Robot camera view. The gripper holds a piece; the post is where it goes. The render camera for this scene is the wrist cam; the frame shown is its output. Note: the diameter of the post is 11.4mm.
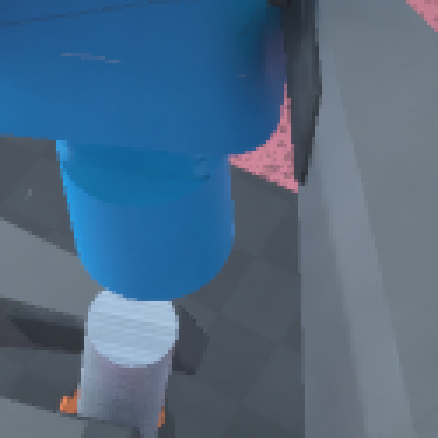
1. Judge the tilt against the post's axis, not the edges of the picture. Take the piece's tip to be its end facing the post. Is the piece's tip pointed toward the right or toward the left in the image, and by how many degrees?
Toward the right, 9.6°
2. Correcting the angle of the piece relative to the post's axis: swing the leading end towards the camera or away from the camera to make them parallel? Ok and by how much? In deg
3.5° away
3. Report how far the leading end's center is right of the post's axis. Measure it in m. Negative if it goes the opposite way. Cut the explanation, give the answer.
0.0009
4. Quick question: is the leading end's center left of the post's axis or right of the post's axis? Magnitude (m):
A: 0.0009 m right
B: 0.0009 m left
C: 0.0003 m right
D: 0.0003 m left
A
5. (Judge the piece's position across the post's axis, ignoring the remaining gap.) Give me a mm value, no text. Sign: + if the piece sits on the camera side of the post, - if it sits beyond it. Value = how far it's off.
1.2
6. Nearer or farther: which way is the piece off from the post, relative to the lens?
Nearer
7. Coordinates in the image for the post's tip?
(132, 323)
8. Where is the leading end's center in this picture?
(154, 233)
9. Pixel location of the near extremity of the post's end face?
(125, 366)
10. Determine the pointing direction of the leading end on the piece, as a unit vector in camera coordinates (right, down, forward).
[0.11, 0.69, 0.72]
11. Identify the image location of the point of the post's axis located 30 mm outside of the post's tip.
(151, 205)
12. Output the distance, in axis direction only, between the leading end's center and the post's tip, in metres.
0.0259
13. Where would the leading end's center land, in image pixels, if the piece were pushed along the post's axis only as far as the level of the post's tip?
(137, 333)
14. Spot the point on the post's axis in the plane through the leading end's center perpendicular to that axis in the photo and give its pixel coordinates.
(148, 223)
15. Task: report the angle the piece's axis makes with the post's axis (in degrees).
10.2
